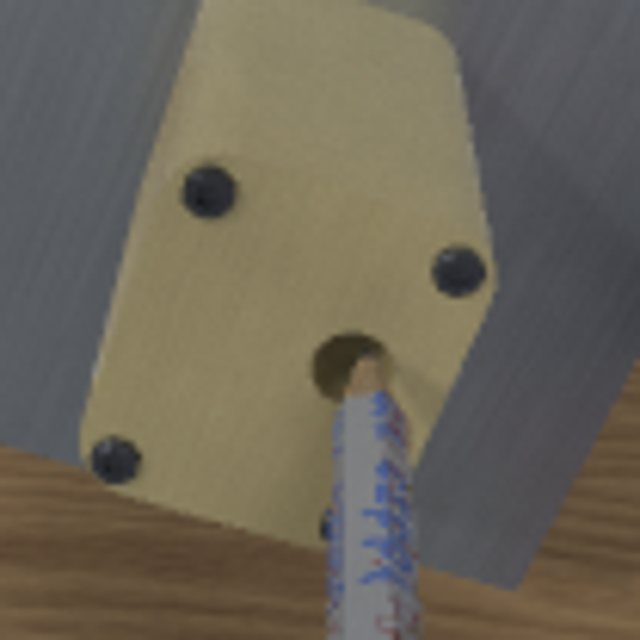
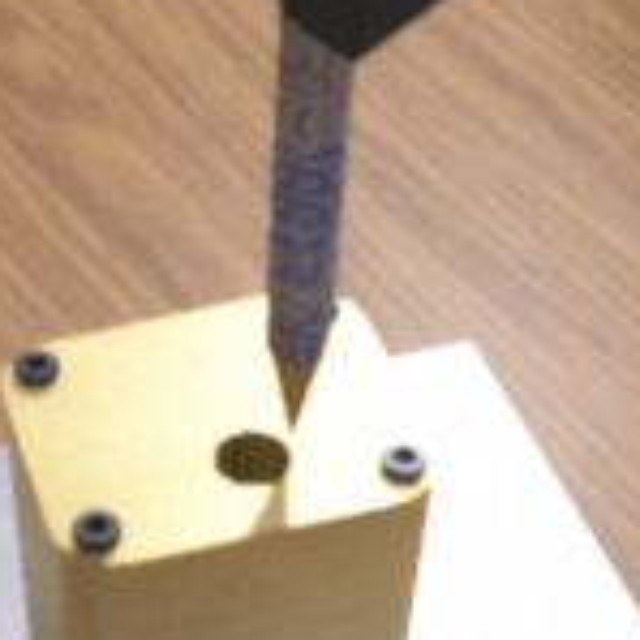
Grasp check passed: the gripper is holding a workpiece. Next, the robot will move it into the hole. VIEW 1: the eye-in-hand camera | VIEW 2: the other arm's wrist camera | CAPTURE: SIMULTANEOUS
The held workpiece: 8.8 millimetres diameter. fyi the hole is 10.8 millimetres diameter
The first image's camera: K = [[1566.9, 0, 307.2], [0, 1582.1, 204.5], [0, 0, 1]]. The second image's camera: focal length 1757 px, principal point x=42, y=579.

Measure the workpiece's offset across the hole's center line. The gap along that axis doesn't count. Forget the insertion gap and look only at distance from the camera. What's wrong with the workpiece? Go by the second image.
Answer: Too far from the camera.

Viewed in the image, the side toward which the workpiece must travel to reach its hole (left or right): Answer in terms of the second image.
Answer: Left
